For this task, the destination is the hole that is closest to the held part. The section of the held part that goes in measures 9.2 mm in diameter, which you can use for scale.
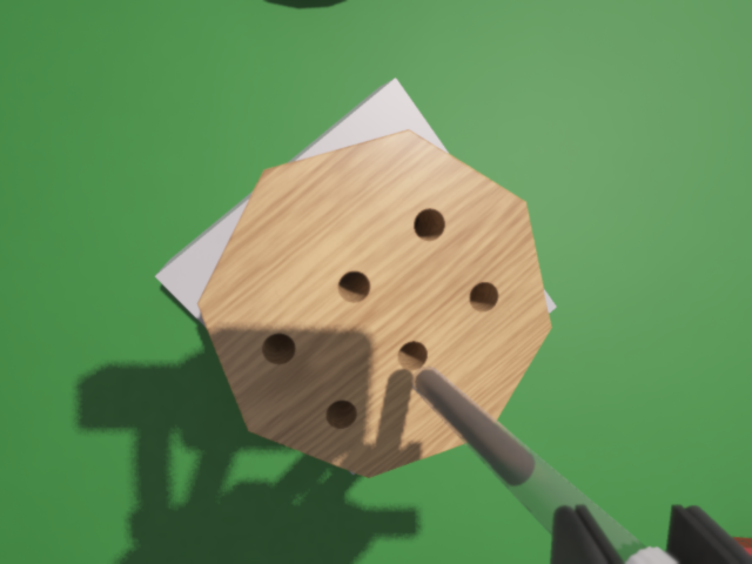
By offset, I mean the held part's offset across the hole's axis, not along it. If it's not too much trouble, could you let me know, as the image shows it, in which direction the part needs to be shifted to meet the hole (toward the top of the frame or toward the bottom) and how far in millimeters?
Toward the top of the frame, 1.8 mm

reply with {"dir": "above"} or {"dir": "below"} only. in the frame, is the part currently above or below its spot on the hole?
{"dir": "below"}

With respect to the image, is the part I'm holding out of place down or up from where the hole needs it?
down

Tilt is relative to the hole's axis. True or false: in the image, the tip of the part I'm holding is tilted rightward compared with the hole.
False

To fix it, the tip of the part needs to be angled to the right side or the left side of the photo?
It needs to be angled to the right side.
